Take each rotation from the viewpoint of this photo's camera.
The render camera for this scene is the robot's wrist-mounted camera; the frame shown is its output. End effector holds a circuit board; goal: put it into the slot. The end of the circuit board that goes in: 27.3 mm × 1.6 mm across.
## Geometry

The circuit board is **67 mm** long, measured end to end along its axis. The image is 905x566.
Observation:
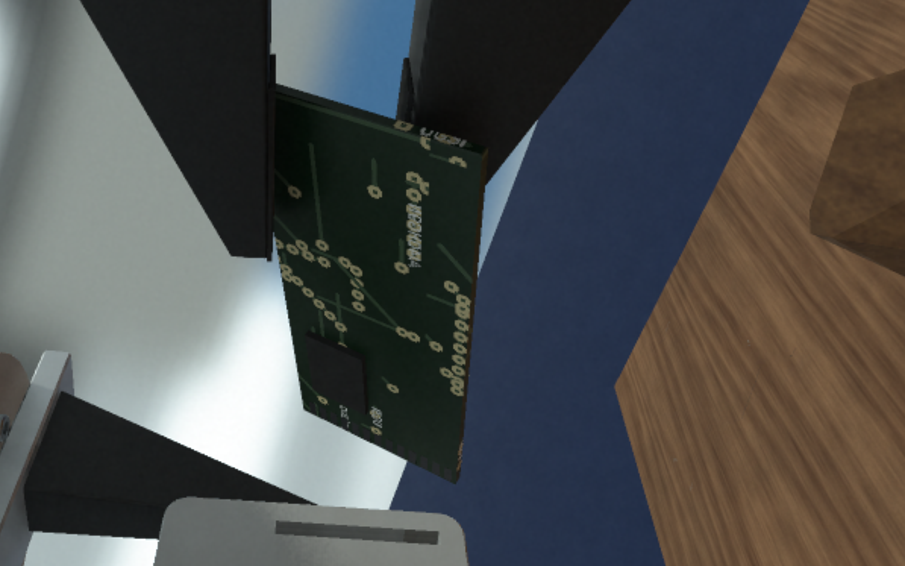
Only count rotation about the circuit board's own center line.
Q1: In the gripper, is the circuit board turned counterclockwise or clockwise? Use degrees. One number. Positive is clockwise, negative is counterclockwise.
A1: 31.0
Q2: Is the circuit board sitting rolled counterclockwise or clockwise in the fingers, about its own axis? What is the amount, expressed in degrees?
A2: 31.0° clockwise
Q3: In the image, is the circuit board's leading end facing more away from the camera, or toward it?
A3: Away
